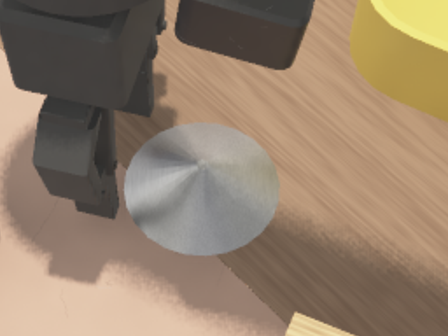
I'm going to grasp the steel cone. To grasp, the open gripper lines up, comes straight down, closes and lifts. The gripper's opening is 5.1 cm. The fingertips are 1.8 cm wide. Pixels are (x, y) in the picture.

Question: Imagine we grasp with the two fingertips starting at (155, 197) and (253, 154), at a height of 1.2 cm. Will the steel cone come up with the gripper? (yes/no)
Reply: no
